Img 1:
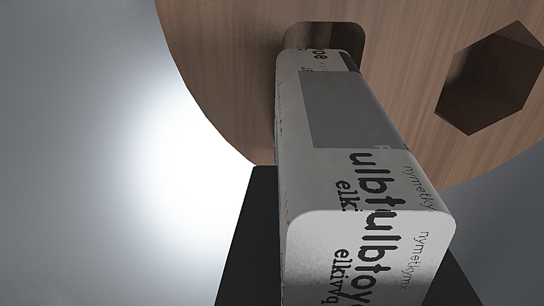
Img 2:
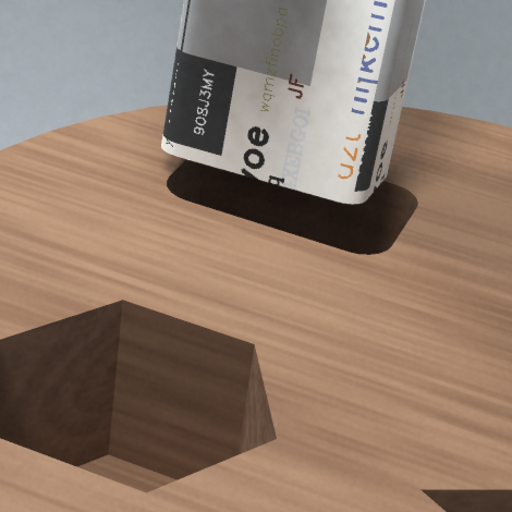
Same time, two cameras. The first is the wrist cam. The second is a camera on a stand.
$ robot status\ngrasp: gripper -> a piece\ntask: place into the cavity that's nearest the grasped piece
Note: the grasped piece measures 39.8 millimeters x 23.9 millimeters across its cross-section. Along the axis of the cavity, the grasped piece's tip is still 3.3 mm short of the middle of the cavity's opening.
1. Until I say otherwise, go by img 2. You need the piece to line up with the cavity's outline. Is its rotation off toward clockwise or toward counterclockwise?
It's off toward counterclockwise.
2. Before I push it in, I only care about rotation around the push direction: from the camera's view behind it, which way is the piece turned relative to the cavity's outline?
Counterclockwise
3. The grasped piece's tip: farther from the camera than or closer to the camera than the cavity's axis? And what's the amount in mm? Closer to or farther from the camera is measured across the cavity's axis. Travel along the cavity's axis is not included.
Farther, 4.9 mm
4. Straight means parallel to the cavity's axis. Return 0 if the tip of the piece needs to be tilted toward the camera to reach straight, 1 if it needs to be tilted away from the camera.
1
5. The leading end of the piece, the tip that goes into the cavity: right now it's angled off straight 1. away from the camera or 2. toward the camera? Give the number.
2
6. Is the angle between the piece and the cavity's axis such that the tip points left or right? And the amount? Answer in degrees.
Left, 2°
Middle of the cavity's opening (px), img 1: [318, 87]
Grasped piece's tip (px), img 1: [309, 106]
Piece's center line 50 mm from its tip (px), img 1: [332, 206]
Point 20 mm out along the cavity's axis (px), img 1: [337, 113]
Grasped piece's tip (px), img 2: [275, 161]
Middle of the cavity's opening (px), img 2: [293, 192]
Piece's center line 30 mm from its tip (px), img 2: [304, 6]
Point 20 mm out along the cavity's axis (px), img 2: [308, 96]
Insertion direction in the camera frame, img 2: [-0.12, 0.83, 0.54]
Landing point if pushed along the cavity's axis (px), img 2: [273, 176]
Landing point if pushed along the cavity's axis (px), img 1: [307, 102]
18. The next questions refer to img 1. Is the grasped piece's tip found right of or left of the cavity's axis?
Left
